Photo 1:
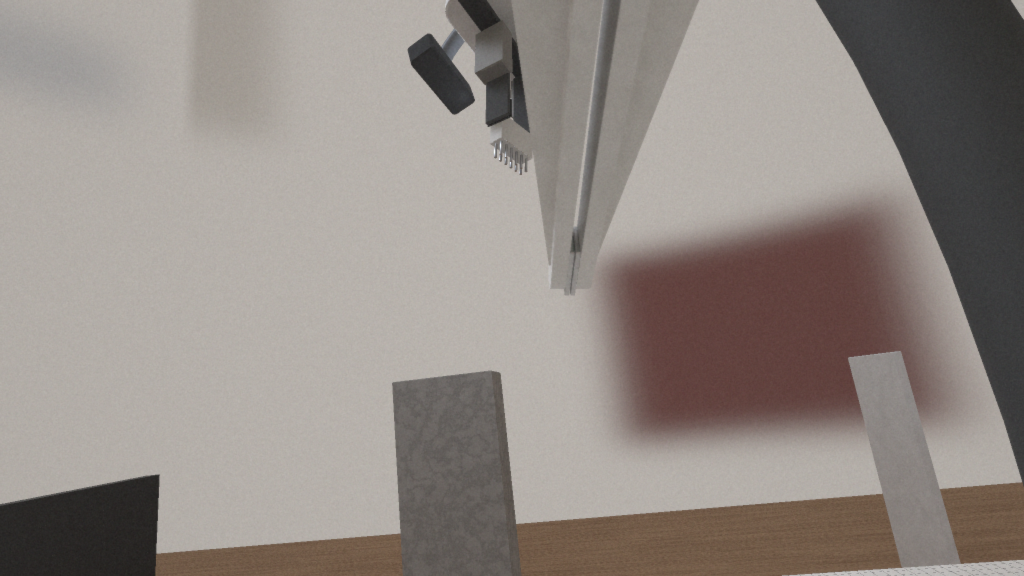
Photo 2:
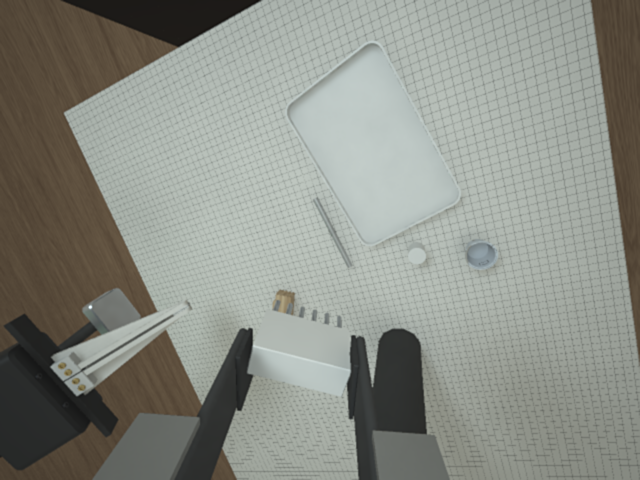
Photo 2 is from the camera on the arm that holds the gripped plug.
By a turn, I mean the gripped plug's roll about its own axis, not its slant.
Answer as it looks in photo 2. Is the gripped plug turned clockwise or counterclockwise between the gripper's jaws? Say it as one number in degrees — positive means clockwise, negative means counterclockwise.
12.2
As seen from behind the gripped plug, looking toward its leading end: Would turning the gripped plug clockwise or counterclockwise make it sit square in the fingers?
Counterclockwise
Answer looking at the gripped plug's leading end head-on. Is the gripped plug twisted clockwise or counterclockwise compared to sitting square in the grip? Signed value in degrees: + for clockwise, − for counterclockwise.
-12.2
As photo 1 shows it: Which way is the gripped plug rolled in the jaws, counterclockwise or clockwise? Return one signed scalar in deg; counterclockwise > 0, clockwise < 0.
12.2
